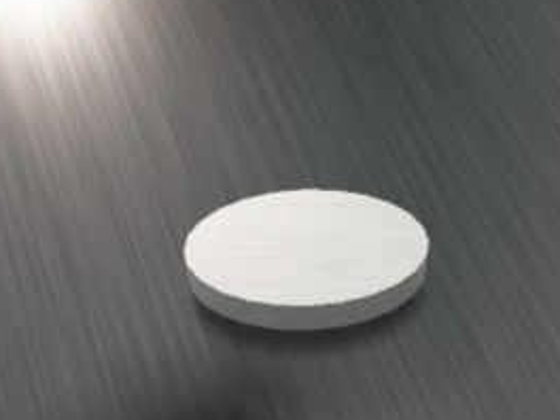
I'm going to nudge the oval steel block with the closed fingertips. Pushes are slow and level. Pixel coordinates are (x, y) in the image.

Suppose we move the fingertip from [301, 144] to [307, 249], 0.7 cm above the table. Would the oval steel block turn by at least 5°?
No

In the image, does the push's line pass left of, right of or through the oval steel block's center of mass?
Through it

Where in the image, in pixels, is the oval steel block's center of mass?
[306, 258]

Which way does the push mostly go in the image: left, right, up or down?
down
